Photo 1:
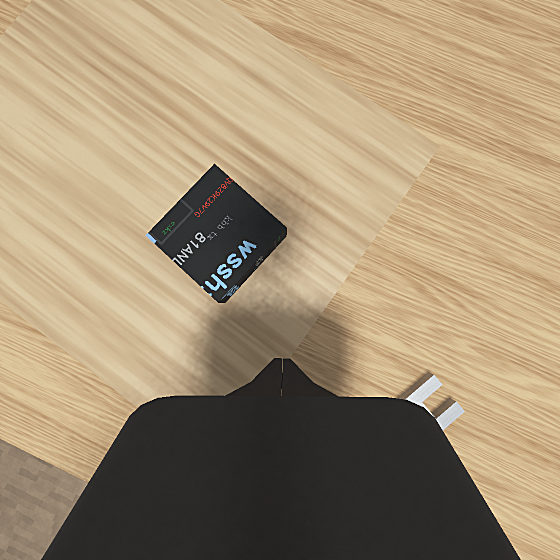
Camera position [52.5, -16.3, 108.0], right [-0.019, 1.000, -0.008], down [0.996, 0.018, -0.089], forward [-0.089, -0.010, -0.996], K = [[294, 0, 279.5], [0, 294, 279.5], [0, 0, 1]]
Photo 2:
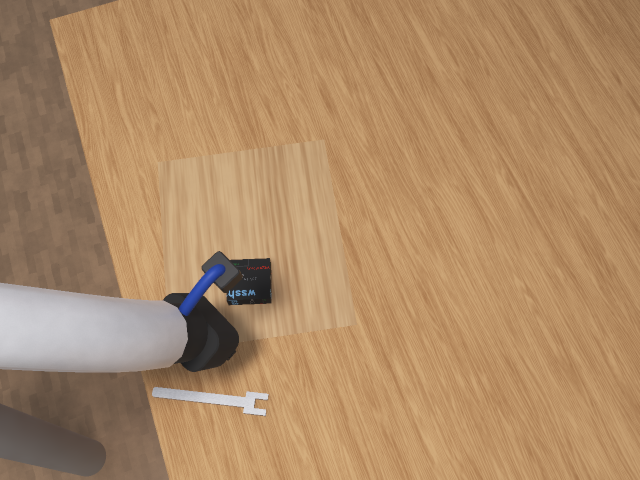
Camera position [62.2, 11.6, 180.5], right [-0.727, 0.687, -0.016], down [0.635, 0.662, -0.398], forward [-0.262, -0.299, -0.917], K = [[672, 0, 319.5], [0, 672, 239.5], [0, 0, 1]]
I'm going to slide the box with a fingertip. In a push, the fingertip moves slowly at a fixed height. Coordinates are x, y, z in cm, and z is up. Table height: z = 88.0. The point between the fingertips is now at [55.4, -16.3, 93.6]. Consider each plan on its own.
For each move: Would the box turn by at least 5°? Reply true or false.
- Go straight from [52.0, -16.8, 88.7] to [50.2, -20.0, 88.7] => true
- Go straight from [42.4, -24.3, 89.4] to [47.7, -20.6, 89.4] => false
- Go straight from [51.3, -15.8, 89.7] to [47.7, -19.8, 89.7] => true
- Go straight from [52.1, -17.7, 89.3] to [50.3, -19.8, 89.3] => true
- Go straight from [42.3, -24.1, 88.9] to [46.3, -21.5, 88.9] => false
